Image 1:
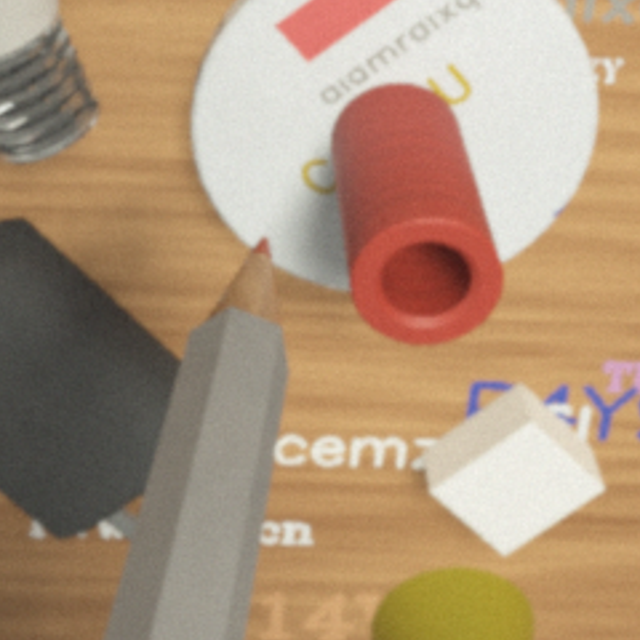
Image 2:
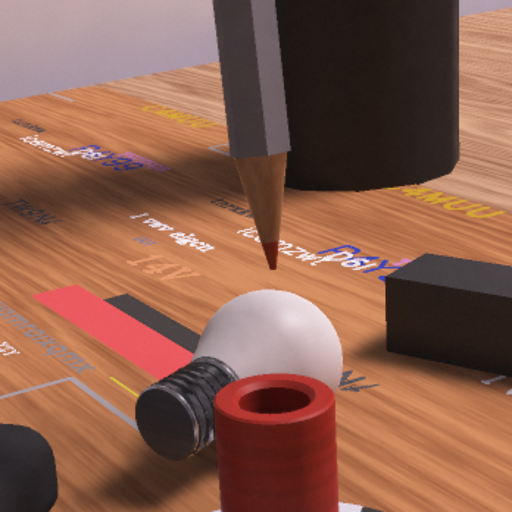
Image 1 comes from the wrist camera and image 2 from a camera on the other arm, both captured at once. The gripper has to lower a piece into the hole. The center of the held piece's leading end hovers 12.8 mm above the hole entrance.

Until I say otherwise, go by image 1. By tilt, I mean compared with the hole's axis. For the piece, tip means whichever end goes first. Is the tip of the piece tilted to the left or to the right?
The tip is tilted to the right.
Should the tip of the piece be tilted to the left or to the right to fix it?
The tip should be tilted to the left.
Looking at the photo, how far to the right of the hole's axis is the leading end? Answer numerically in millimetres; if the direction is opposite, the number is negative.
-18.8
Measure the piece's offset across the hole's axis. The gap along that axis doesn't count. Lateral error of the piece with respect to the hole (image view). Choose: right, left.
Left
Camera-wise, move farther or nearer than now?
Farther
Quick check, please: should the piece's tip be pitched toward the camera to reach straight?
Yes
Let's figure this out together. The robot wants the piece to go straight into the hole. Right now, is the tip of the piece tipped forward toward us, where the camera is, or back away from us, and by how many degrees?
Back away from us, 3.2 degrees.
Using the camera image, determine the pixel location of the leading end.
[264, 240]
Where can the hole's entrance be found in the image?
[427, 285]
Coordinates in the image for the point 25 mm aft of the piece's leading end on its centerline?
[233, 377]
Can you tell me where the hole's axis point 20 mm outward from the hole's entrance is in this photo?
[450, 391]
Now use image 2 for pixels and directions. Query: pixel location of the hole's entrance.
[273, 396]
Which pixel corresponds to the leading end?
[273, 269]
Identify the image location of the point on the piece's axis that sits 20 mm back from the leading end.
[260, 157]
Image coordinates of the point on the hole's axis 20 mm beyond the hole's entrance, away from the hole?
[267, 281]
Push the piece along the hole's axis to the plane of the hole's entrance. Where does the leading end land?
[276, 335]
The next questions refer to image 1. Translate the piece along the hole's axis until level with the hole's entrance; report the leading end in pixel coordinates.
[261, 180]
